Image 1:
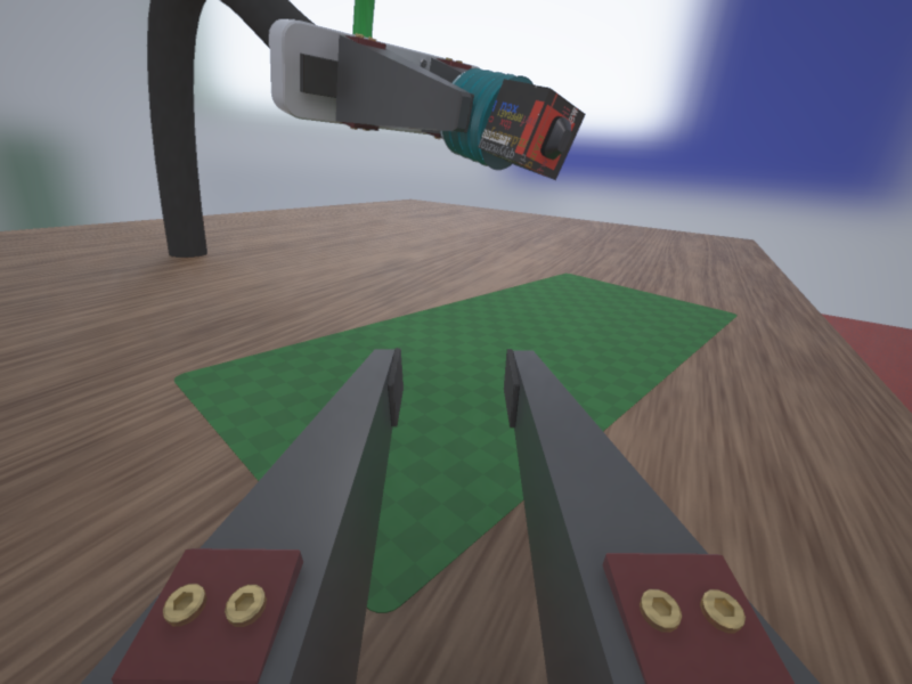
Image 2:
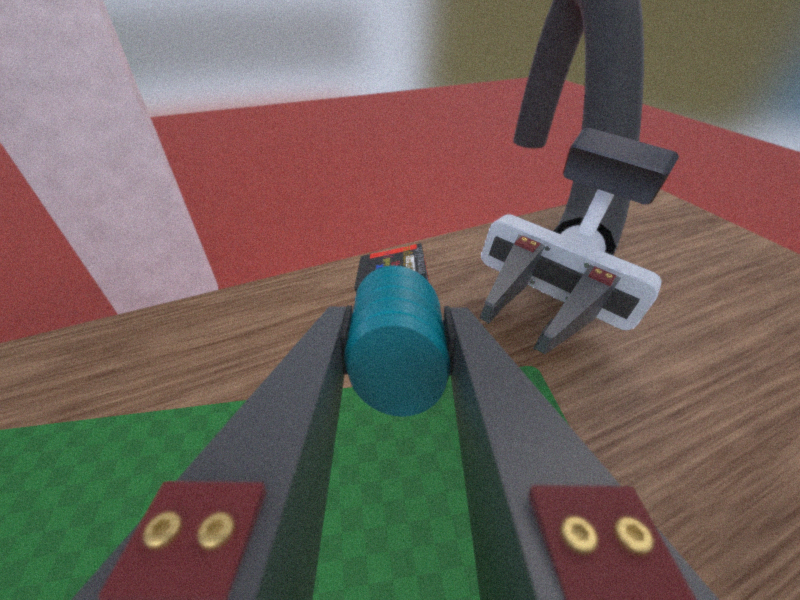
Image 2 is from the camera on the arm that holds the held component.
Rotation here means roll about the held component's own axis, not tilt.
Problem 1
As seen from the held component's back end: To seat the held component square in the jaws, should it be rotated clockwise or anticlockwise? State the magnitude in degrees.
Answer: 13 degrees clockwise

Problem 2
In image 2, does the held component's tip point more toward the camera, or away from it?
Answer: Away

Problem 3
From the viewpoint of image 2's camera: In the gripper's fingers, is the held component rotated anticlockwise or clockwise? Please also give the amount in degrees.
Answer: 13 degrees anticlockwise
